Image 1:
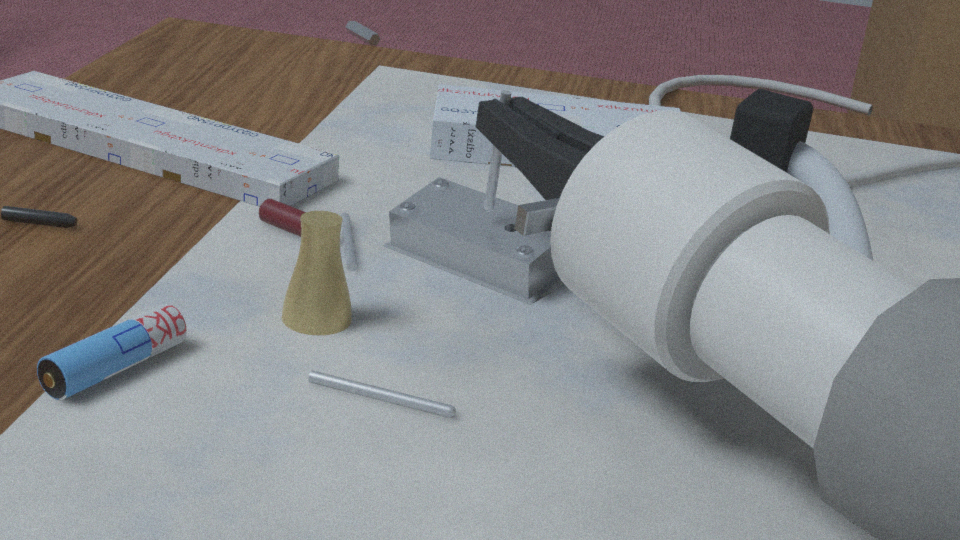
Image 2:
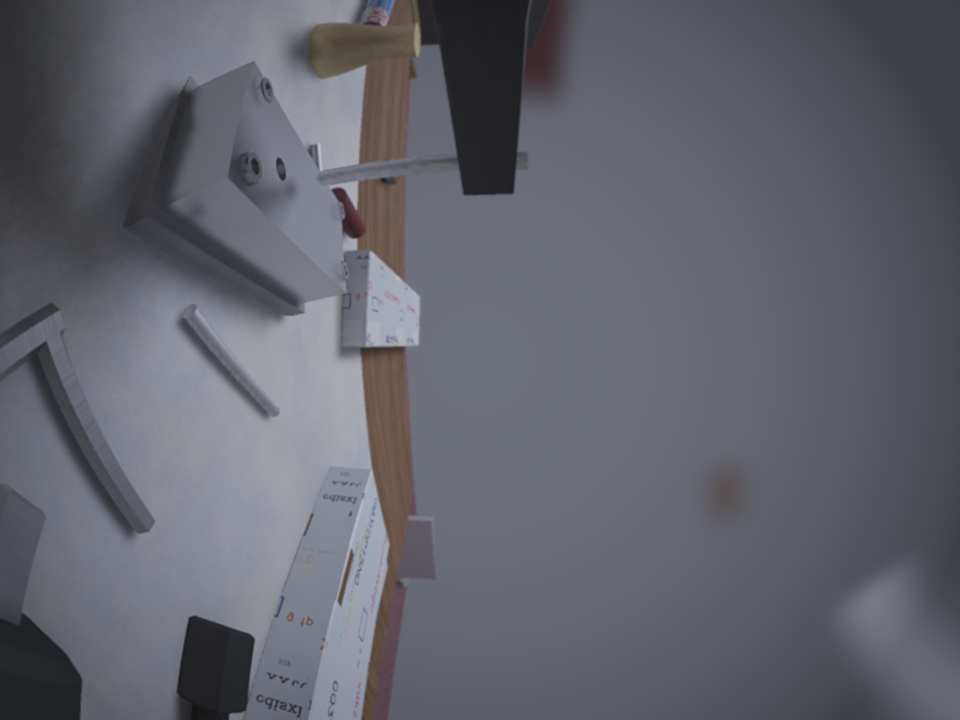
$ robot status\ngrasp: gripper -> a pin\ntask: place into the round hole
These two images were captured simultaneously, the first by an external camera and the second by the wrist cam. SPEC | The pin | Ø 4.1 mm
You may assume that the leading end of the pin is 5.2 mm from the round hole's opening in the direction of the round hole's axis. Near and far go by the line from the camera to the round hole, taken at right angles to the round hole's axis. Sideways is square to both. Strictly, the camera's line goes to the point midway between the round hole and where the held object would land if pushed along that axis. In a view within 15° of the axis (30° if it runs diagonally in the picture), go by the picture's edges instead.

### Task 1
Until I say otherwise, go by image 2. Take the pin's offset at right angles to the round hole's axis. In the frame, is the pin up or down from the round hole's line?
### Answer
It's down from the line in the frame.
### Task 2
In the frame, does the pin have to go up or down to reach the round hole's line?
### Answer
It has to go up in the frame.
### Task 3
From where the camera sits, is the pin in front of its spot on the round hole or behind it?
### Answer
behind
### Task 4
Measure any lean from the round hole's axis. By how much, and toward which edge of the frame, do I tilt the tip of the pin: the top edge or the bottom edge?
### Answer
5° toward the bottom edge
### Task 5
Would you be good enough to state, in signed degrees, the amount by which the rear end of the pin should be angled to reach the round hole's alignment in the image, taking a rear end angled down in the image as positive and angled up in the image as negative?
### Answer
-5°
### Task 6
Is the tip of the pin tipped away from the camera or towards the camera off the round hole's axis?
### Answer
Away
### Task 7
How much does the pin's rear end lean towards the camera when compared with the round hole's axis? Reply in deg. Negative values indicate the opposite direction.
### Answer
9
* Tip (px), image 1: (488, 211)
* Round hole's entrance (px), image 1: (511, 227)
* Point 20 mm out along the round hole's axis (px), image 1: (511, 184)
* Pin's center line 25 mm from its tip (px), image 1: (497, 153)
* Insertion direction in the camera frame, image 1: [0.02, 0.82, 0.57]
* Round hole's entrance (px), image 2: (281, 169)
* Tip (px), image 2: (316, 179)
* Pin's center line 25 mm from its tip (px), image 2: (416, 165)
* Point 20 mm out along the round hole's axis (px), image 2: (365, 145)
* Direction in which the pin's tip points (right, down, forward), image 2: [-1.00, 0.02, 0.04]
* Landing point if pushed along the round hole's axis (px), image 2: (297, 185)
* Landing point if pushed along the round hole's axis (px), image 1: (488, 222)
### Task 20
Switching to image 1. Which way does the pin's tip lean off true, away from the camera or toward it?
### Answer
Toward
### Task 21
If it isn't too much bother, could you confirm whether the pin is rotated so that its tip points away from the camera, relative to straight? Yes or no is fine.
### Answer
No
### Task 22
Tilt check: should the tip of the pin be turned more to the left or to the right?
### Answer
right
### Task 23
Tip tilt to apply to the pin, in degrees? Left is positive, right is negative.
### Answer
-8°
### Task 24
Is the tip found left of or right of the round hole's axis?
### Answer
Left
